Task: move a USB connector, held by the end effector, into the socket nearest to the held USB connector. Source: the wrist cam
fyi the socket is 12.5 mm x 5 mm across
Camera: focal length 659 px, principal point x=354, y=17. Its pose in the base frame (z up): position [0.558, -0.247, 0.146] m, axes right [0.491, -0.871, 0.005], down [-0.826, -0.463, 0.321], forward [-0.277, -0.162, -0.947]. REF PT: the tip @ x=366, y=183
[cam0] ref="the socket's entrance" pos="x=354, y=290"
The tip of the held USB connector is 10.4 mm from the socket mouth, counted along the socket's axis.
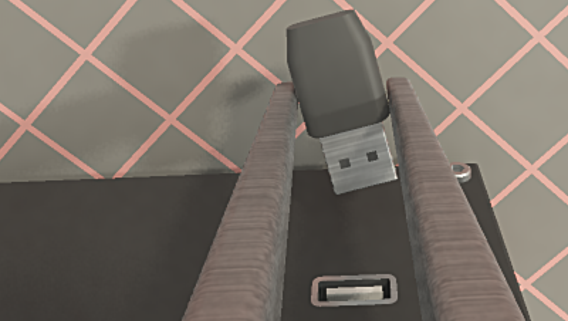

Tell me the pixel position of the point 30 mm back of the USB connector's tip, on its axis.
x=324, y=32
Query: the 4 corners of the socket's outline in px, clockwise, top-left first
x=318, y=281, x=390, y=278, x=391, y=299, x=317, y=302
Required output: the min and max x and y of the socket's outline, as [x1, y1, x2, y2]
[317, 278, 391, 302]
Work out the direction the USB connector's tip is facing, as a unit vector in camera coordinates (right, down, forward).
[0.26, 0.96, 0.15]
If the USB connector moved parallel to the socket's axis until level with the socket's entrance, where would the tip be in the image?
x=368, y=229
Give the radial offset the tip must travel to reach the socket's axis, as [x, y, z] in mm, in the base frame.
[-1.5, 2.4, 16.4]
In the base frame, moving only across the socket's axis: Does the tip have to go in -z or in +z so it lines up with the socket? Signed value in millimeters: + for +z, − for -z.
16
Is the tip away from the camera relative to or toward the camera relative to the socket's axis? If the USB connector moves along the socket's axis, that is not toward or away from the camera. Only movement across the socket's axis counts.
away
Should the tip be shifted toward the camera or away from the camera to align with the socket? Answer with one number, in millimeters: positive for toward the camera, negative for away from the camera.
16
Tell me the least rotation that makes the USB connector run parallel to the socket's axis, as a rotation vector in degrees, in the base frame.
[5, -8, -13]
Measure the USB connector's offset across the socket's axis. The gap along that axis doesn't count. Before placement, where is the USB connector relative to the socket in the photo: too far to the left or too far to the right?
It's too far to the right.
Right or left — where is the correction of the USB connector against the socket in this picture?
Left
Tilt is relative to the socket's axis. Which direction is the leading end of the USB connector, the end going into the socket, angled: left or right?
right
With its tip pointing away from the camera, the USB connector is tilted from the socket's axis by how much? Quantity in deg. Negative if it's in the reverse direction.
-10
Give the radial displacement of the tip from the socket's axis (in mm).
17 mm
